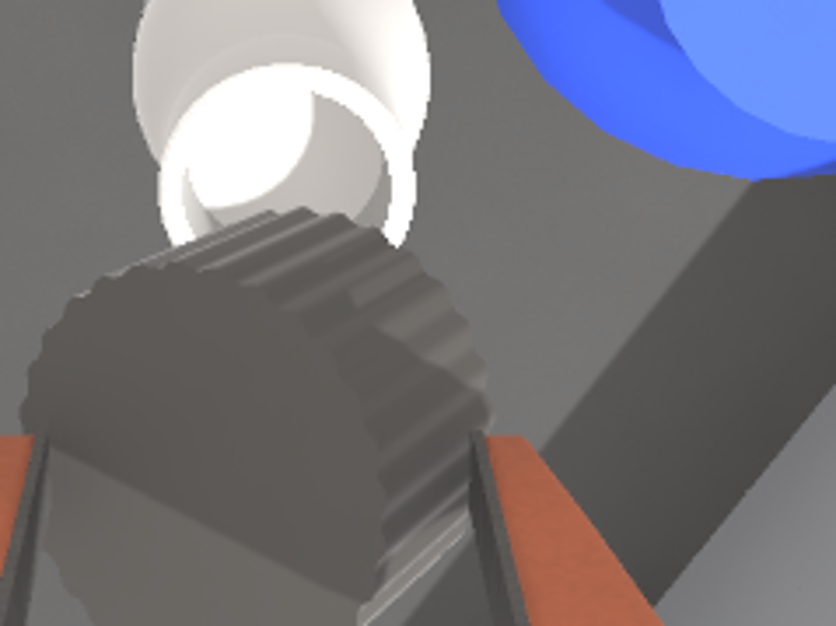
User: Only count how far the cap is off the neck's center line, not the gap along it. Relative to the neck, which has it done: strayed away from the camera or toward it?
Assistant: away
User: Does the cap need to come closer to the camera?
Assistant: Yes.
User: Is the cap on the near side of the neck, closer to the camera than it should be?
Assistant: No
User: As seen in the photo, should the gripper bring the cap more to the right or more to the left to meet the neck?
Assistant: It should bring it more to the left.
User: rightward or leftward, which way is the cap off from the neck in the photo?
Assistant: rightward
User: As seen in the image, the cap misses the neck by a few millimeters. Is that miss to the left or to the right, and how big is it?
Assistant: To the right, 1.4 mm
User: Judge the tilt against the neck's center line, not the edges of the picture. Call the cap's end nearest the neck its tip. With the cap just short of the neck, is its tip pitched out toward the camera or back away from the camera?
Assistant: Back away from the camera
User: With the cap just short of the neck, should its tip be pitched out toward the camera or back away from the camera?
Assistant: Out toward the camera
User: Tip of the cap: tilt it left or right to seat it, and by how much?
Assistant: Left by 29.1°
